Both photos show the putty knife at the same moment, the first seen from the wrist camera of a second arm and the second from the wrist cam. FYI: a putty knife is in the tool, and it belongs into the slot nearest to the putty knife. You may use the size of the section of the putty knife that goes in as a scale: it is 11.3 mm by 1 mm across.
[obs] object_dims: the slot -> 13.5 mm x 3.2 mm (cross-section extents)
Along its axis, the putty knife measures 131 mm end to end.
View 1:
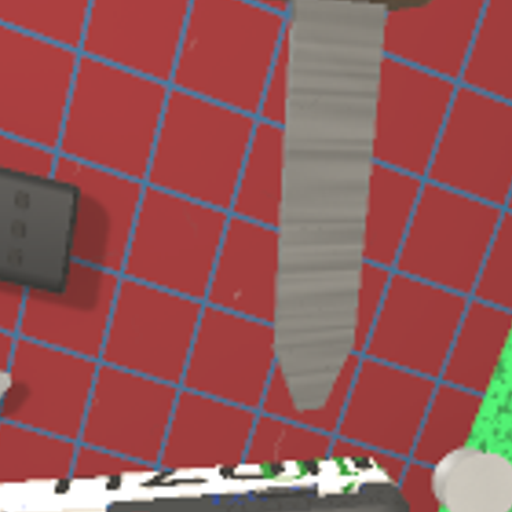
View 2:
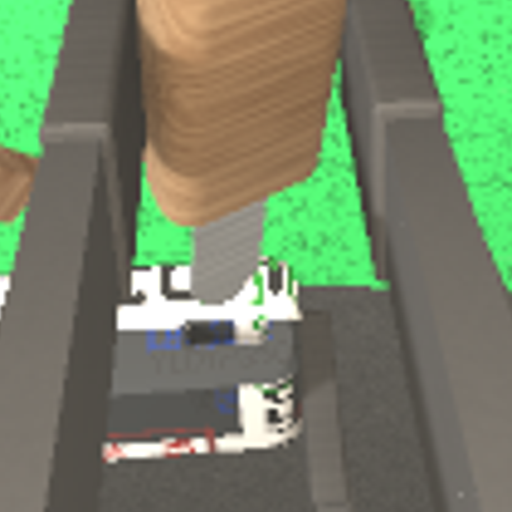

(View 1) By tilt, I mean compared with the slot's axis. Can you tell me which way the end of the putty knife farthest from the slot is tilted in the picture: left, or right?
Right
